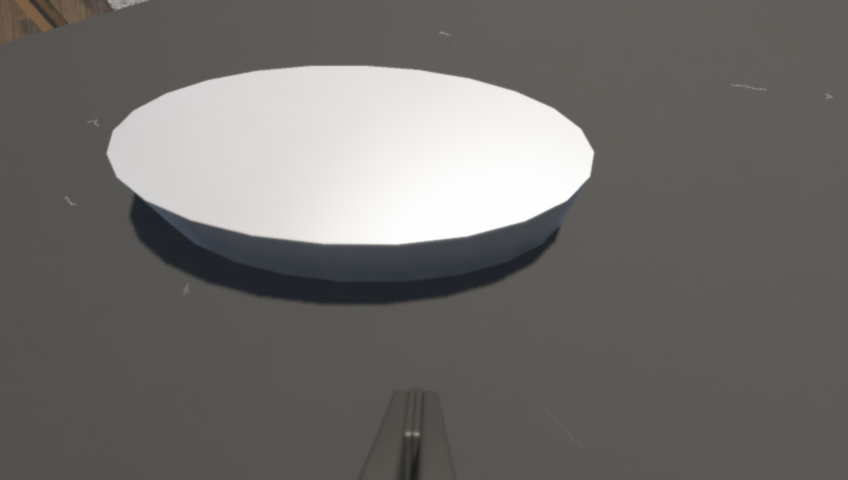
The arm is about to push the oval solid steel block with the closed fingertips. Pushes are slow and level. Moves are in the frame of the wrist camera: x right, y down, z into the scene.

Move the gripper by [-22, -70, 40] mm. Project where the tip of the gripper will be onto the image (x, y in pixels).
[364, 196]

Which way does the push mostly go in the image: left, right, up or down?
up

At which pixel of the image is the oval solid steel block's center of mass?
[353, 168]

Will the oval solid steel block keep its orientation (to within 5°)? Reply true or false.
true
